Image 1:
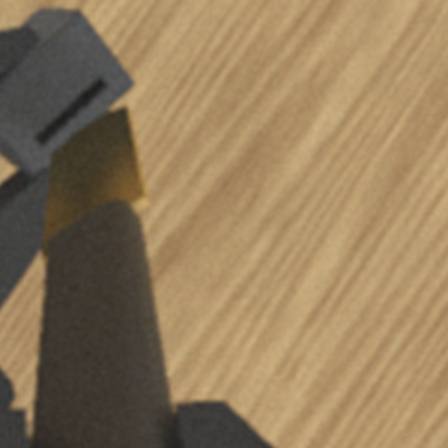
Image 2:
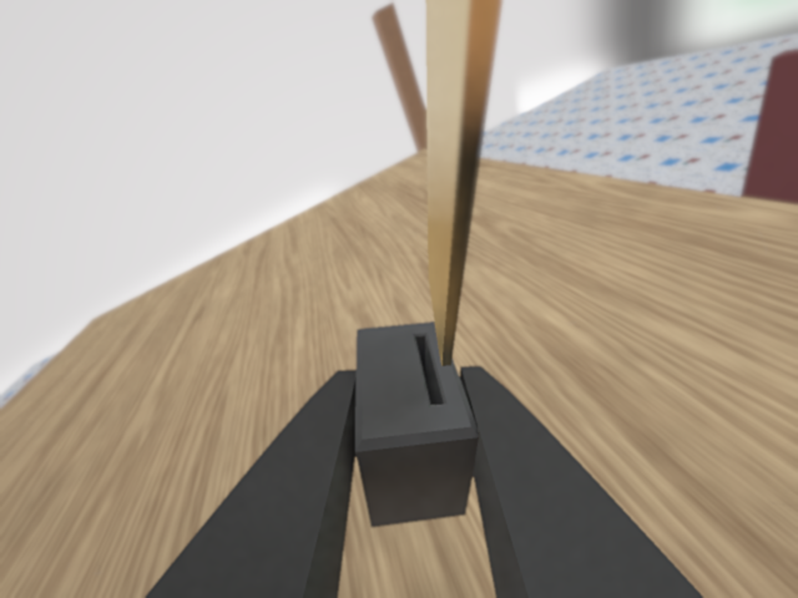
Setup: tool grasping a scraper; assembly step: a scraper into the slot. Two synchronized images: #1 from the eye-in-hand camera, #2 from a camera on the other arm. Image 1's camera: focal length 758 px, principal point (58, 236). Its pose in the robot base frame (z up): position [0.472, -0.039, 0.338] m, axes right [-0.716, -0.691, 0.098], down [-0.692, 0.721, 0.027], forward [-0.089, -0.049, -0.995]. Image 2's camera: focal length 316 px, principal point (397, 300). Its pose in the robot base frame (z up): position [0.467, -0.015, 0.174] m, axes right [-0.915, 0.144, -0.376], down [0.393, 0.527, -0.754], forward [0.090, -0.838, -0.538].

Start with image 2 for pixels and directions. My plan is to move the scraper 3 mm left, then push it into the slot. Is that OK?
Not yet. Swing the scraper's back end 22 deg farther from the camera, pivoting on its leading end. Roll it 3 deg counterclockwise, as seen from its back end. Then make that move, and push it straight in.
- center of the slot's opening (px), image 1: (71, 111)
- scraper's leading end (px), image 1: (90, 124)
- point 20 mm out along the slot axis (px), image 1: (95, 121)
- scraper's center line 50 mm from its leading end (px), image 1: (92, 192)
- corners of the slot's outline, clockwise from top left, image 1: (35, 137), (100, 77), (107, 86), (42, 146)
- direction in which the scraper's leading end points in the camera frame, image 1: [0.03, -0.45, 0.89]
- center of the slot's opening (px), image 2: (427, 364)
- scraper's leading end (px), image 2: (438, 332)
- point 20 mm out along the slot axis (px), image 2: (429, 309)
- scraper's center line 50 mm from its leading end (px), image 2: (445, 162)
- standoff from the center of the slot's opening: 12 mm
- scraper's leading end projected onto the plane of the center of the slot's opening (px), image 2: (436, 364)
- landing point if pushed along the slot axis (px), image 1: (76, 118)
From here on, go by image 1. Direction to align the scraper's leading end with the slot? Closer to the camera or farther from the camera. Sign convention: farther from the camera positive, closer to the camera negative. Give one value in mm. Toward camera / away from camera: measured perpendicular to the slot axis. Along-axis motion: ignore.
-2
